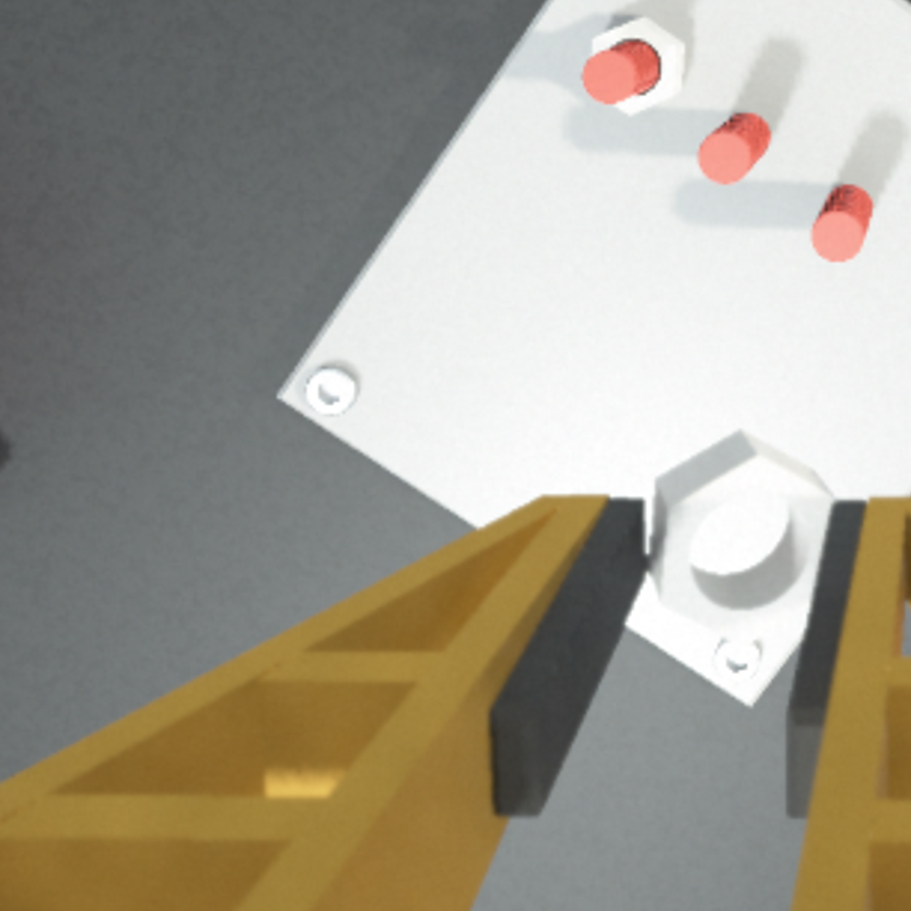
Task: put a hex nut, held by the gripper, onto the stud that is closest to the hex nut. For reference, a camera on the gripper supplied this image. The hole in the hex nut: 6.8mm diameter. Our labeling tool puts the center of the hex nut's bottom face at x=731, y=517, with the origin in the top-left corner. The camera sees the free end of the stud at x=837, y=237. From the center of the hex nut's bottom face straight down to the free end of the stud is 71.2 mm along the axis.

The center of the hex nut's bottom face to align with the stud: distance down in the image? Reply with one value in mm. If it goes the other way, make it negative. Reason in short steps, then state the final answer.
Leading end at x=731, y=517, stud at x=837, y=237
Gap along the axis ≈ 71.2 mm
Pushed straight on, it lands at x=837, y=247
Its miss has a component of 9.9 px down in the image
Scale that way ≈ 8.96 px/mm
Offset = 9.9 / 8.96 = 1.1 mm
Answer: -1.1
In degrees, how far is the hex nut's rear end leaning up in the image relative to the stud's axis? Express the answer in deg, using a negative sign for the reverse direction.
0
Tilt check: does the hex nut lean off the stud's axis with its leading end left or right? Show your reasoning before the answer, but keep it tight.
Leading end at x=731, y=517
10 mm back along its center line: x=771, y=590
If it were straight, that would be at x=700, y=596
The difference has a component of 69.0 px right
At about 19.09 px/mm, that's 69.0 / 19.09 = 3.6 mm
Its rear end leans asin(3.6 / 10) = 21° that way, so its leading end points left
Answer: Left
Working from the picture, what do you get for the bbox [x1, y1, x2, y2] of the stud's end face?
[810, 211, 863, 263]
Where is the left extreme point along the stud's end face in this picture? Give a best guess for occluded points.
x=810, y=237
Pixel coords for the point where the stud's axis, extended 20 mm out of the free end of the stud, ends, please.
x=818, y=283
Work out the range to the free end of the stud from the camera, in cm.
15.5 cm
